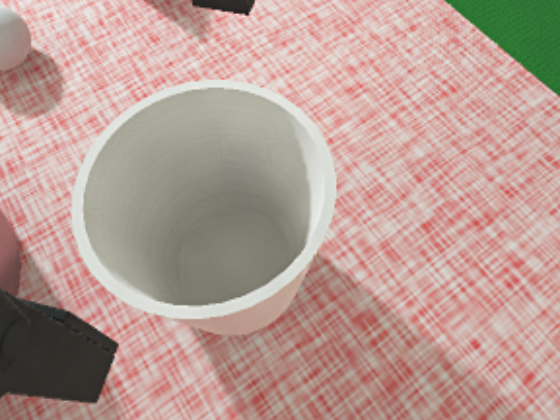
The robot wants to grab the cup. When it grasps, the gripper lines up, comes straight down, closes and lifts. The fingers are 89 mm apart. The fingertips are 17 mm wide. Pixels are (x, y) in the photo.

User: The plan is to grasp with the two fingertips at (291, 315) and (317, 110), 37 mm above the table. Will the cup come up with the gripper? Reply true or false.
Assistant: false
